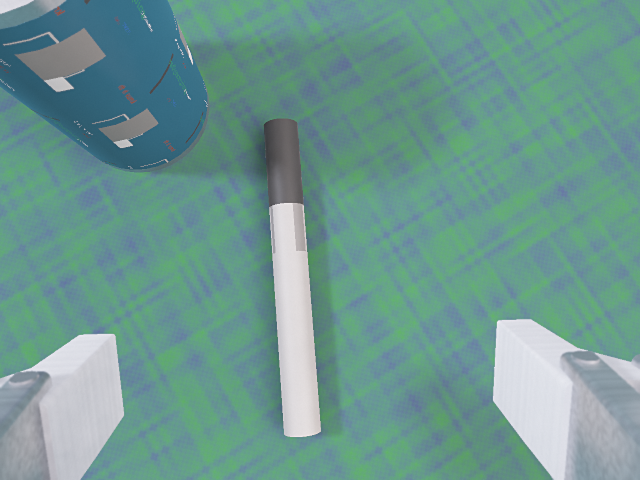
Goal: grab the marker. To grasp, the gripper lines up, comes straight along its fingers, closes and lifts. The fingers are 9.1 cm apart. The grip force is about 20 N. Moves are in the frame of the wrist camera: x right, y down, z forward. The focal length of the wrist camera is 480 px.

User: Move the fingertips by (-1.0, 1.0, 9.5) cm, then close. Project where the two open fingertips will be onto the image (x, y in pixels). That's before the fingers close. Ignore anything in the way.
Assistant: (186, 337) and (393, 330)

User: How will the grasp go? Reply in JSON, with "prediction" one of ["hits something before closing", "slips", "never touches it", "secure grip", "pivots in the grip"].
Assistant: {"prediction": "secure grip"}

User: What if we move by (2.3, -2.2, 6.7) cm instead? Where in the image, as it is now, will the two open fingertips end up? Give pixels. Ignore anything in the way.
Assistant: (254, 269) and (491, 261)

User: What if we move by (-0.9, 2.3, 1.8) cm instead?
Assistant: (112, 442) and (439, 428)
